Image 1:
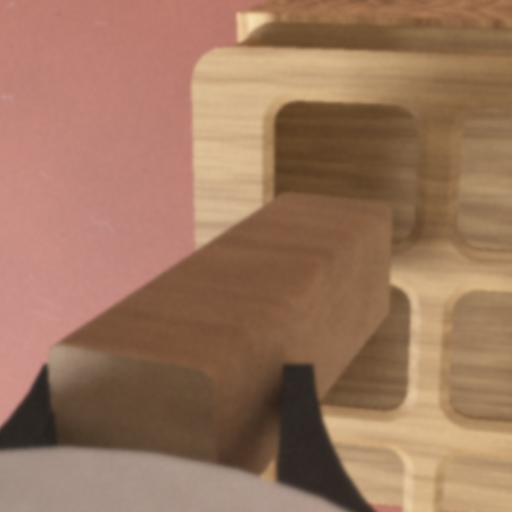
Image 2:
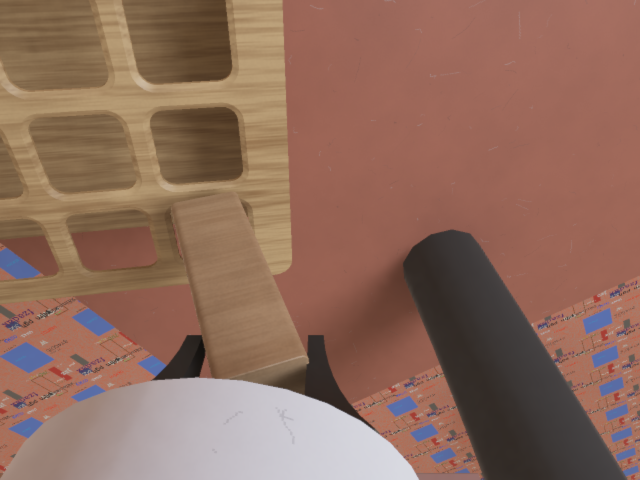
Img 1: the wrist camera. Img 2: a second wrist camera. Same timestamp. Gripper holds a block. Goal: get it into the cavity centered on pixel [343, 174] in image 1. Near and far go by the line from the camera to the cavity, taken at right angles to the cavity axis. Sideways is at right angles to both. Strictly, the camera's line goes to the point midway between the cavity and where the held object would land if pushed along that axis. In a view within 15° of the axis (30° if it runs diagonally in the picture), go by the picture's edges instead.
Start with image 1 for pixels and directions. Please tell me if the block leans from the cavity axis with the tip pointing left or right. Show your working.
Tip at (333, 254)
50 mm back along its center line: (221, 357)
If it were straight, that would be at (283, 368)
The difference has a component of 60.8 px left
At about 6.81 px/mm, that's 60.8 / 6.81 = 8.9 mm
Its back end leans asin(8.9 / 50) = 10° that way, so its tip points right
So: right
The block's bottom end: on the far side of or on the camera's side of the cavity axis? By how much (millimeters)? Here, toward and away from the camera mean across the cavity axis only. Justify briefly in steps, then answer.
Image 1: tip at (333, 254), cavity at (343, 174)
Image 2: tip at (208, 223), cavity at (212, 234)
Let g be the gap along the axis, d the offset away from image 1's camera, and s the offset to the right in image 1
s ≈ 5.0 mm
In image 1 it looks 14.5 mm out along the axis: 0.29 g + 0.96 d - 0.04 s = 14.5
In image 2 it looks -4.2 mm out along the axis: 0.61 g - 0.76 d - 0.22 s = -4.2
Solving: g = 10.2 mm, d = 12.2 mm
So: 12.2 mm to the far side
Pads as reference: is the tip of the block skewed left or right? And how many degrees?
21° right
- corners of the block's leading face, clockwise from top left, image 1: (277, 190), (392, 202), (389, 318), (278, 302)
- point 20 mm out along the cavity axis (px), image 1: (328, 203)
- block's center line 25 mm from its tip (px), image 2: (223, 267)
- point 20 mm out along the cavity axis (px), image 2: (212, 268)
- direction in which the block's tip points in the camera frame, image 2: [-0.35, -0.60, 0.72]
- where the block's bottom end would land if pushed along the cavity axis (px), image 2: (208, 207)
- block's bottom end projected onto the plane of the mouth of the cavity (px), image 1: (340, 237)
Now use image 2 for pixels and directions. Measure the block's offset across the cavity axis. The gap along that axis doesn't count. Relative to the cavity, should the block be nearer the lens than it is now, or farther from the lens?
Farther
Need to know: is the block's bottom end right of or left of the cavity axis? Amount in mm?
1.4 mm left
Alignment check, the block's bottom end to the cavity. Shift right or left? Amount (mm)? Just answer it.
1.4 mm right
